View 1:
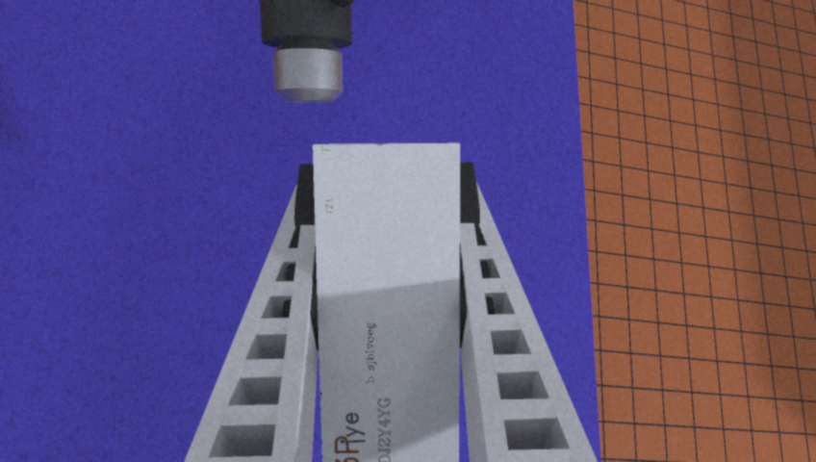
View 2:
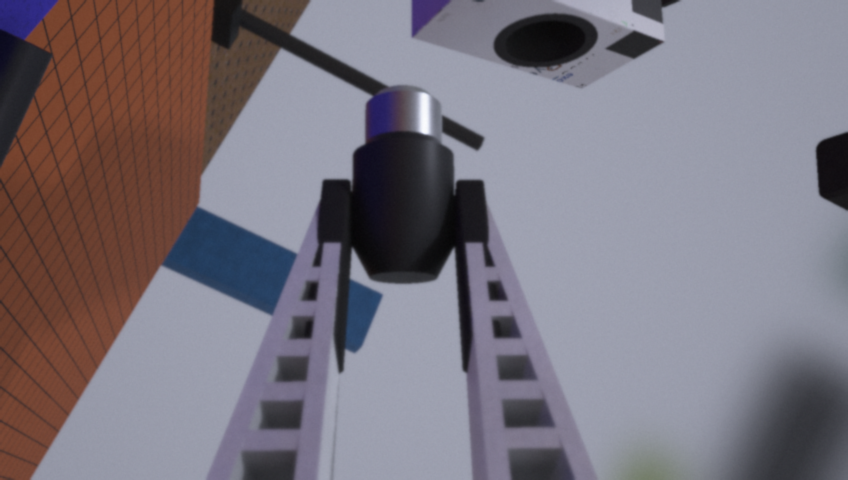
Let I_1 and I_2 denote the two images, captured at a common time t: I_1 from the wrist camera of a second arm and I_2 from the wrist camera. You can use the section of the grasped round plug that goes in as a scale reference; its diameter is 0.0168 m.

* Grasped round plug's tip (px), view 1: [309, 101]
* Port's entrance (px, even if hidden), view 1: [386, 144]
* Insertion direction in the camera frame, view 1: [0.01, 0.99, 0.14]
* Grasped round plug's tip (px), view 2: [403, 97]
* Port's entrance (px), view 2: [544, 42]
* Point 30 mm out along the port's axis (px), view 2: [551, 172]
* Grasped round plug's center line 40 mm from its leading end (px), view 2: [403, 275]
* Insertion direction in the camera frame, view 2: [-0.01, -0.98, 0.22]
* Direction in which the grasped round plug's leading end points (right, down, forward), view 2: [-0.01, -0.98, 0.22]
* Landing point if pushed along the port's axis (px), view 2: [403, 52]
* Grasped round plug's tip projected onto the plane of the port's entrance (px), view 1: [310, 146]
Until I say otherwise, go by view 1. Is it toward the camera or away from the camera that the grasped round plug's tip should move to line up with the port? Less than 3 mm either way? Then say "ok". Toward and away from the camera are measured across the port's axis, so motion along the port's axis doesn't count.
Toward
